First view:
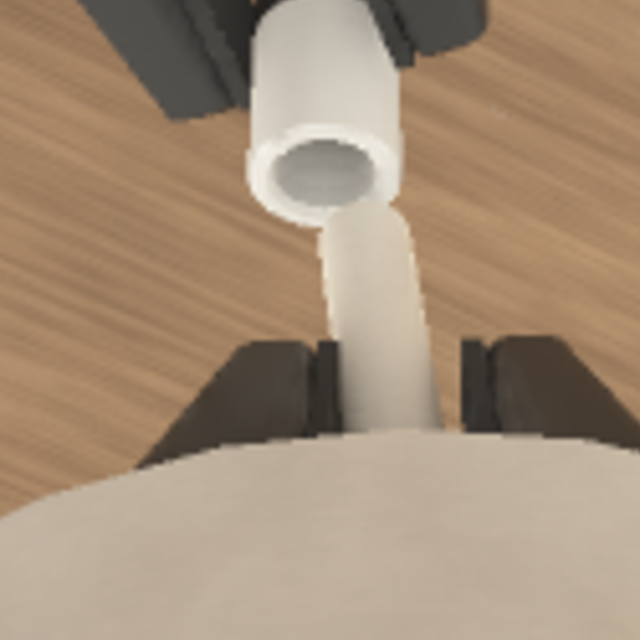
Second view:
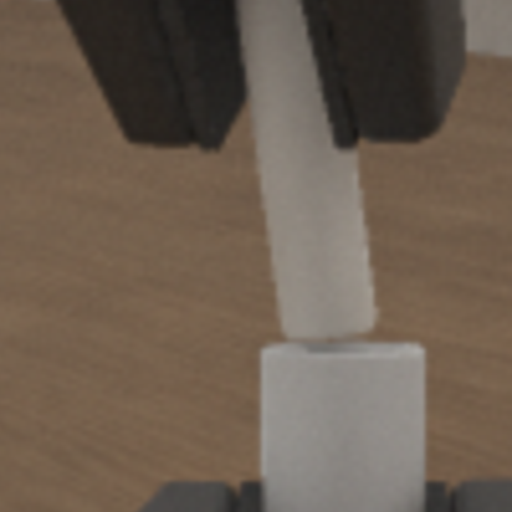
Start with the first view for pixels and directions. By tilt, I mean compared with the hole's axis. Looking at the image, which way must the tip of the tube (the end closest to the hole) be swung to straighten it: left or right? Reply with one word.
right

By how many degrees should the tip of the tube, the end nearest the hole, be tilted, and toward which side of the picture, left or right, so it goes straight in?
6° to the right

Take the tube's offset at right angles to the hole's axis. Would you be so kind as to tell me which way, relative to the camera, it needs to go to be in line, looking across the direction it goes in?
Toward the camera

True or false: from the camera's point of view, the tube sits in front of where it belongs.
False

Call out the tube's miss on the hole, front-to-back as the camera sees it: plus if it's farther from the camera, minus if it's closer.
+5.9 mm

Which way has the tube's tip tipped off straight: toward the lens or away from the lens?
Away from the lens, by 5°.

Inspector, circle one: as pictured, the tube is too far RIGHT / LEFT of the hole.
Right
